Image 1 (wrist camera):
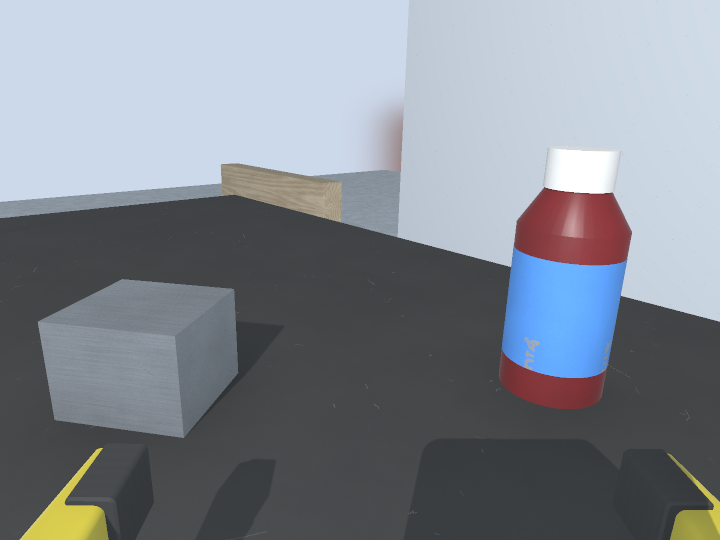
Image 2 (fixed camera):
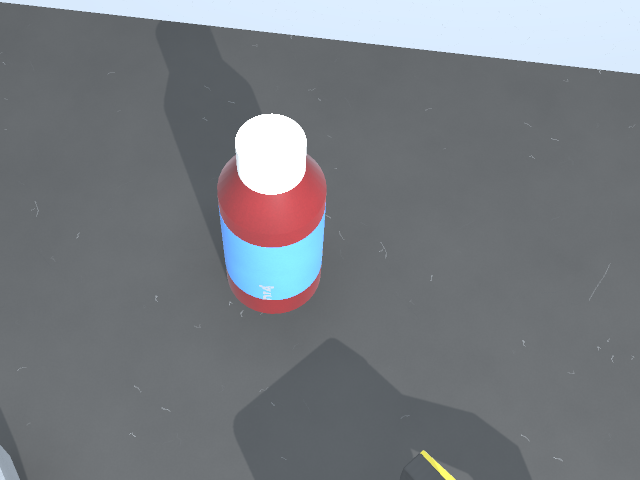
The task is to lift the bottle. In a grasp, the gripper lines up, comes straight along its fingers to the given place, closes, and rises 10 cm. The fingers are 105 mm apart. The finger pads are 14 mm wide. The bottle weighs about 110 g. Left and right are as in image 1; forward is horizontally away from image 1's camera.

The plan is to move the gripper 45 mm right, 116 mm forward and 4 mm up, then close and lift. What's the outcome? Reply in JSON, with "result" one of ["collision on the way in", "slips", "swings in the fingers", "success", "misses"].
{"result": "collision on the way in"}
